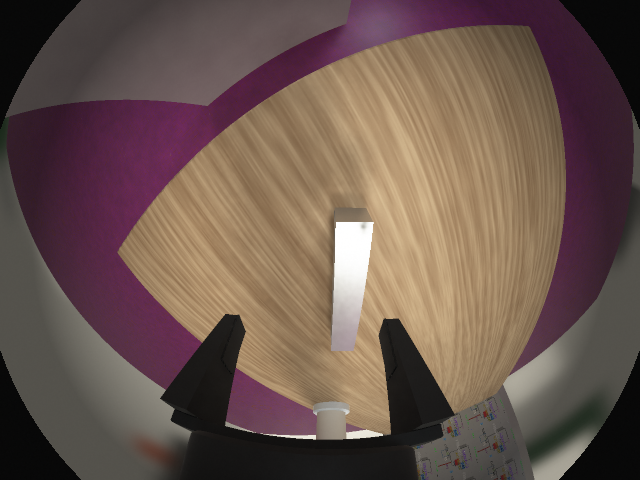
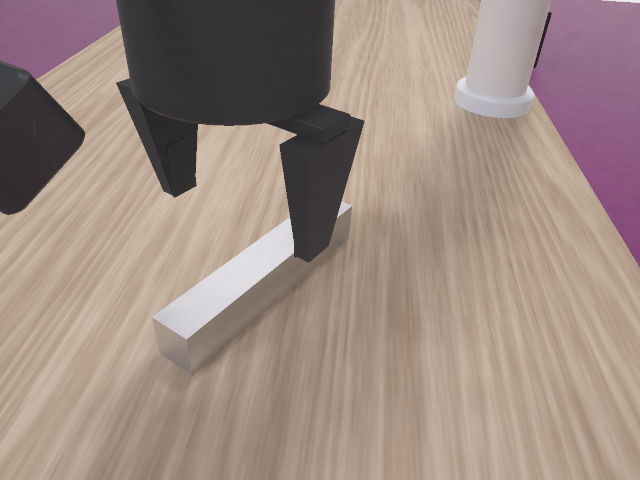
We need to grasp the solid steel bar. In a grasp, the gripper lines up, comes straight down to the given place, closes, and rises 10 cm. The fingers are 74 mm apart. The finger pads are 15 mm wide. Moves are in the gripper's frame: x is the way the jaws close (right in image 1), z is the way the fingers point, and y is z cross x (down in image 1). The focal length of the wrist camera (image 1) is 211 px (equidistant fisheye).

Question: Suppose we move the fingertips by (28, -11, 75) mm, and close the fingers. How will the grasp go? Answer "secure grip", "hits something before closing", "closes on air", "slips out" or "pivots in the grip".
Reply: pivots in the grip
